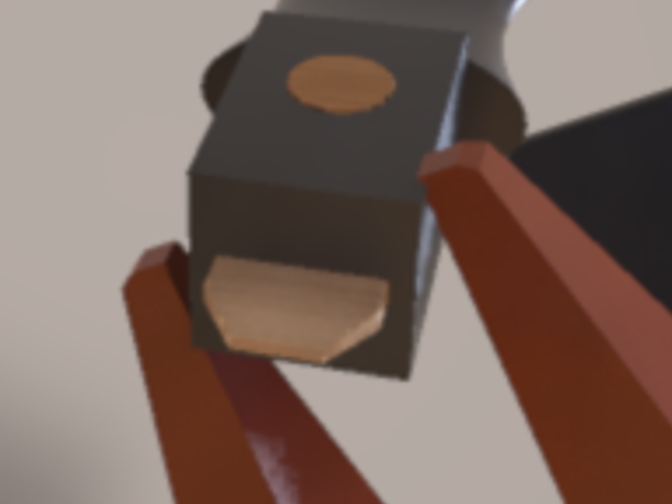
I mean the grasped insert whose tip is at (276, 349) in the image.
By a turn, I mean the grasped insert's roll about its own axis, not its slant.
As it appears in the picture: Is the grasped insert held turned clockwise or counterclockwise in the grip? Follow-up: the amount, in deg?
Clockwise, 30°
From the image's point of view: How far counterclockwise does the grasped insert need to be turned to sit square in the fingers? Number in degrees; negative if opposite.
30
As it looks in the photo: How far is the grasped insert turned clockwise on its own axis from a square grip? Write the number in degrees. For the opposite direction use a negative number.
30
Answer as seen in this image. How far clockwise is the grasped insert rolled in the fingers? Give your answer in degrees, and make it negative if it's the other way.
30
